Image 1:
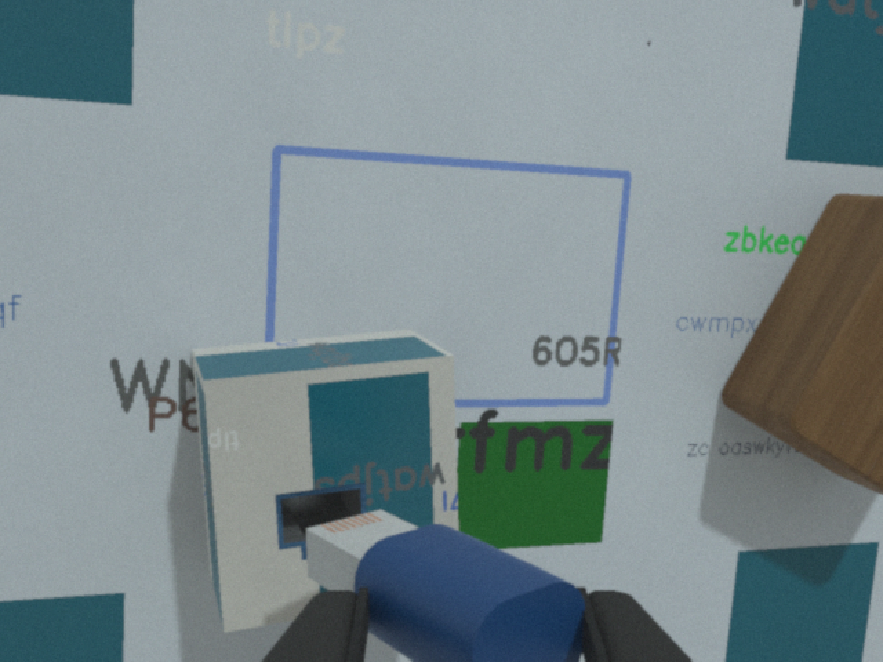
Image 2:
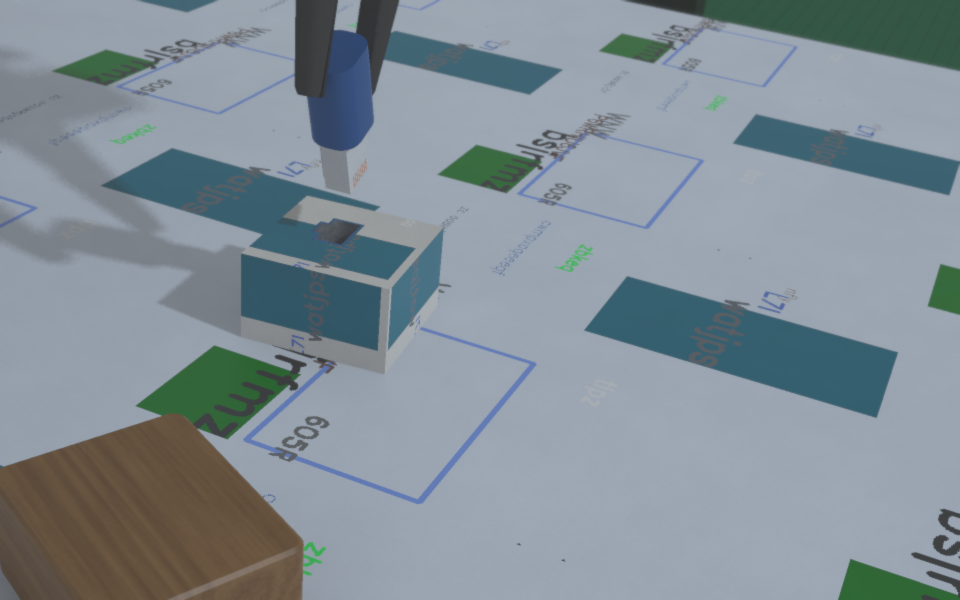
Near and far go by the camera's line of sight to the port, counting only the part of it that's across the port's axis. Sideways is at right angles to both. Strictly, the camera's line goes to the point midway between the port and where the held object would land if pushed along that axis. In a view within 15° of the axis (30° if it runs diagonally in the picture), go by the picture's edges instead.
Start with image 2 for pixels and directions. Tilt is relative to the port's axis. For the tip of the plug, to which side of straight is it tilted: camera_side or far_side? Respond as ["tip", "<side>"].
["tip", "far_side"]

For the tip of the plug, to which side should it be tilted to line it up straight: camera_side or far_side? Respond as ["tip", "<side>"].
["tip", "camera_side"]

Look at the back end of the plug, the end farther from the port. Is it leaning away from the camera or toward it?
Toward it

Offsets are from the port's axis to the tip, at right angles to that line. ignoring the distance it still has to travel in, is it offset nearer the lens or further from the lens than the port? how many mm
nearer the lens, 1 mm

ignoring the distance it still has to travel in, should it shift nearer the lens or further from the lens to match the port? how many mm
further from the lens, 1 mm

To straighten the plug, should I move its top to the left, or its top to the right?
Top to the right

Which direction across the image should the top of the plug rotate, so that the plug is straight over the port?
Right

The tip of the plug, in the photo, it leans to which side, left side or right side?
right

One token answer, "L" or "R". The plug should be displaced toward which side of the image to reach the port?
L

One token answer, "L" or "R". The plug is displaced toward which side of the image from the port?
R

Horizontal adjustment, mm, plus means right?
-2 mm
